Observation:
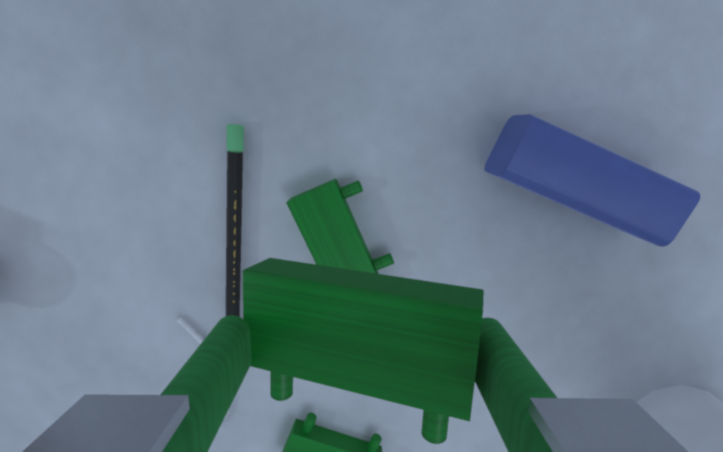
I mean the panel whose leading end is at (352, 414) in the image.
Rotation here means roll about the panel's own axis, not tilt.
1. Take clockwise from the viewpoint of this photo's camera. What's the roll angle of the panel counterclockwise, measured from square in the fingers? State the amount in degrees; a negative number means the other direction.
-18
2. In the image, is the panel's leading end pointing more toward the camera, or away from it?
Away
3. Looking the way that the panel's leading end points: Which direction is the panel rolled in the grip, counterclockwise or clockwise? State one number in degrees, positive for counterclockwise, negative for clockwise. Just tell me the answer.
-18
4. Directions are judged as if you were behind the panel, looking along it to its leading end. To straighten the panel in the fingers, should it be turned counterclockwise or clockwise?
Counterclockwise
